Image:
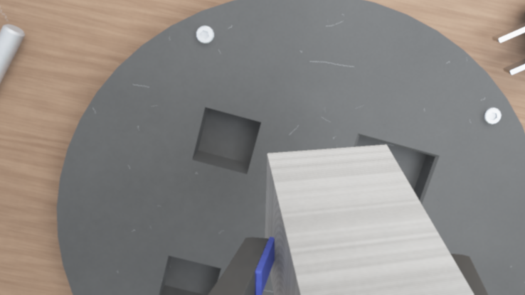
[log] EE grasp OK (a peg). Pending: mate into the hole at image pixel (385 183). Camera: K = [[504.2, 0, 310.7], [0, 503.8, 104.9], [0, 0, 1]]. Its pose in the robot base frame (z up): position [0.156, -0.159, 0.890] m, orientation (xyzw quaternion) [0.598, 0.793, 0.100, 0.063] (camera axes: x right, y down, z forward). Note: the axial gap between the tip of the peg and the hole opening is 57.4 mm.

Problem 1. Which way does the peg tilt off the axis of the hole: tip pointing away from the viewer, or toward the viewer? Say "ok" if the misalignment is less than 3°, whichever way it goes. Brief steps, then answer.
Tip at x=322, y=192
20 mm back along its center line: x=343, y=253
If it were straight, that would be at x=326, y=231
The difference has a component of 29.5 px away from the viewer
At about 4.27 px/mm, that's 29.5 / 4.27 = 6.9 mm
Its back end leans asin(6.9 / 20) = 20° that way, so its tip points toward the viewer
Answer: toward

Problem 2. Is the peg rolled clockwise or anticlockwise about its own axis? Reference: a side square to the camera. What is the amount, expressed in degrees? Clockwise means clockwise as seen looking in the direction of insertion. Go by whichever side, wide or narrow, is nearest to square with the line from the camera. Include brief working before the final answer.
Across its tip, its midline runs from x=270, y=197 to x=372, y=188
Square to the camera, that would run from x=272, y=210 to x=371, y=175
So it's rolled about 19° clockwise
Answer: clockwise, 19°

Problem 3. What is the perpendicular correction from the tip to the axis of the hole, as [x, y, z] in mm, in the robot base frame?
[13.3, 30.7, 0.0]

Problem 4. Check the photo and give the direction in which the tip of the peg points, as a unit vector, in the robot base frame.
[-0.24, -0.27, -0.93]

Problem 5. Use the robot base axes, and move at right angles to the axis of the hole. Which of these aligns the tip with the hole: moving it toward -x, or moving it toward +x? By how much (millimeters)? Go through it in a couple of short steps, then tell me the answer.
Move to the right ≈ 18.8 mm, along [-0.54, 0.84, 0.00]
Move away from the viewer ≈ 27.7 mm, along [0.84, 0.54, 0.00]
x: 18.8 × -0.54 + 27.7 × 0.84 = 13.1 mm
Answer: +x, 13.1 mm

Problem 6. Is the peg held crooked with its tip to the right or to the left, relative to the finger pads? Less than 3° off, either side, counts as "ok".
left

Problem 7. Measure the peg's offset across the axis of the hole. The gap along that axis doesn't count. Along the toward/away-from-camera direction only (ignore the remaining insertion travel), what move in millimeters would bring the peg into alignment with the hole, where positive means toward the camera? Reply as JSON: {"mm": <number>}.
{"mm": -27.7}

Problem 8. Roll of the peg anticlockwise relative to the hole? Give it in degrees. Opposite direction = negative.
14

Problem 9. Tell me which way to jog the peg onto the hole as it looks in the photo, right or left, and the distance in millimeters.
Right, 18.8 millimeters

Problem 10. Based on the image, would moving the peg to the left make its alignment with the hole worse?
Yes
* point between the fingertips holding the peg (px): x=354, y=254
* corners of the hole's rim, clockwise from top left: x=359, y=136, x=436, y=157, x=410, y=228, x=336, y=208
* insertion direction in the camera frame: [-0.02, -0.23, 0.97]
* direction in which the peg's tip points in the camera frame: [-0.21, -0.51, 0.83]
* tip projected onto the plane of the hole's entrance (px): x=316, y=128
